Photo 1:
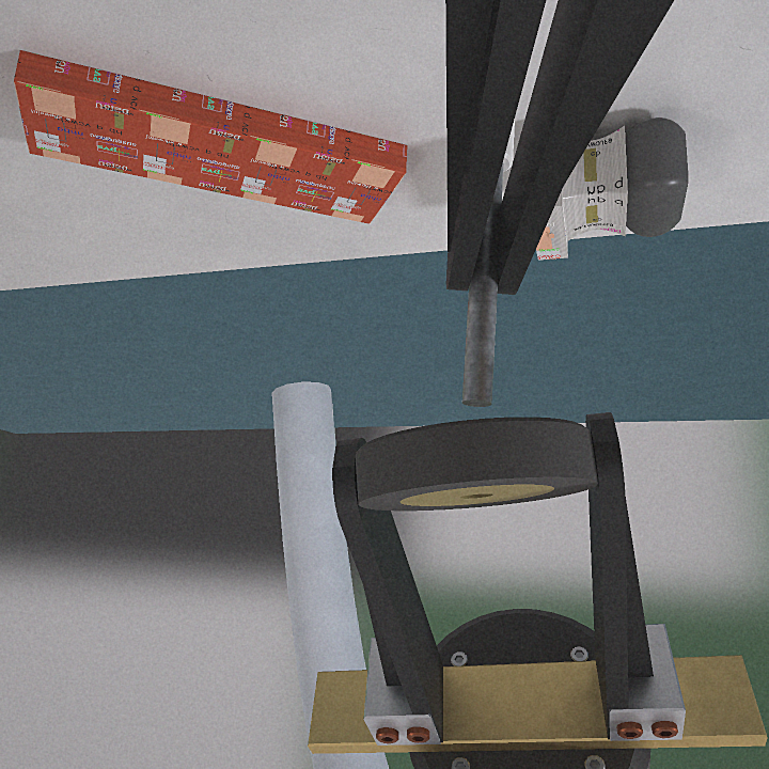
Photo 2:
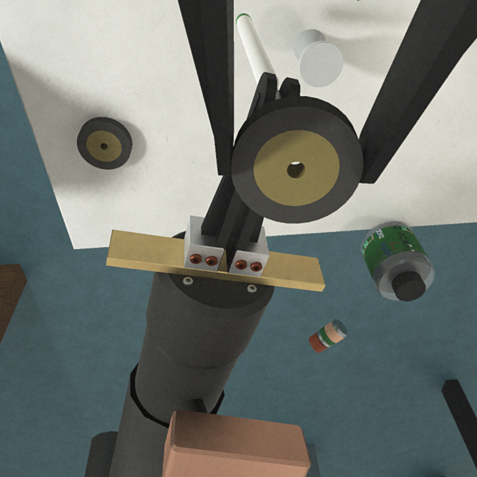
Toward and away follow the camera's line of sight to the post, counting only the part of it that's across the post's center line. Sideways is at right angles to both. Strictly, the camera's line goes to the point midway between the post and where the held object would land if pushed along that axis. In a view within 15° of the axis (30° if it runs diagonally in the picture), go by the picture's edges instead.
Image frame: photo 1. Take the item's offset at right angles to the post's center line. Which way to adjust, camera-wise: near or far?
Far.

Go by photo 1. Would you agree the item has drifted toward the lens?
Yes

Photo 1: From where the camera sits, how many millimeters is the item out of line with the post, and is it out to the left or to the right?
0.7 mm, to the left

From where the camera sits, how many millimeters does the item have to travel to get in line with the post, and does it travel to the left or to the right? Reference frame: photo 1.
0.7 mm, to the right

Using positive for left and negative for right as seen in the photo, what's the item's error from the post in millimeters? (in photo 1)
+0.7 mm

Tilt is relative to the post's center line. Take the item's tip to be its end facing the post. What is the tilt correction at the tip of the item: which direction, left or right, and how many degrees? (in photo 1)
Right, 9.1°
